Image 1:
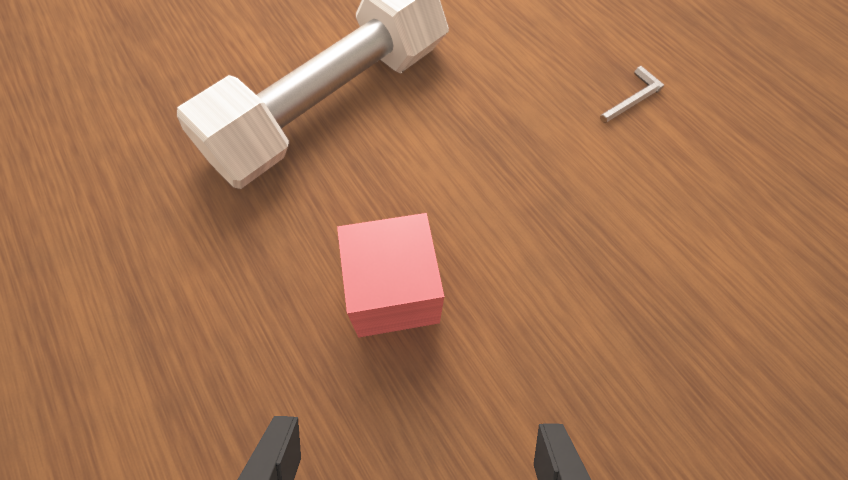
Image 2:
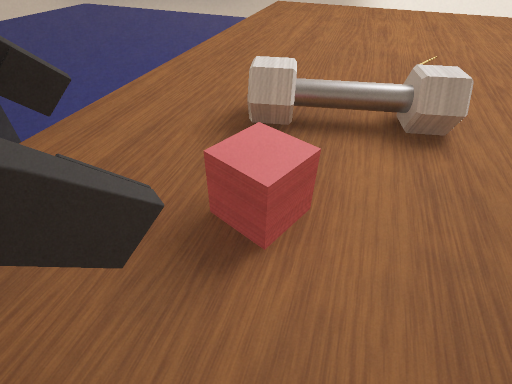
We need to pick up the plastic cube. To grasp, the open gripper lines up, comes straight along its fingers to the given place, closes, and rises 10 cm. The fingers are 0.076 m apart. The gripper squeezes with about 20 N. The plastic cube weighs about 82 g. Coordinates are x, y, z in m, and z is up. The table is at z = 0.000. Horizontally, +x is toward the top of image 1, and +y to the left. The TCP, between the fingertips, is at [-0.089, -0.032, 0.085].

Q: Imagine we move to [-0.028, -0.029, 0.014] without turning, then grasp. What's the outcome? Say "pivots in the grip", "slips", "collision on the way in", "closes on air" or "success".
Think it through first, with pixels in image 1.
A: Open fingertips: [340, 317] and [485, 321]
Their height above the table: 0.014 m
Way in: clear.
The fingers overlap it by 0.018 m from their tips.
They meet a corner or a slope.
That's too steep for friction to hold.
Answer: slips

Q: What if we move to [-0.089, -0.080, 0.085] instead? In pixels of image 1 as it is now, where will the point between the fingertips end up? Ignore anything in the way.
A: [566, 440]
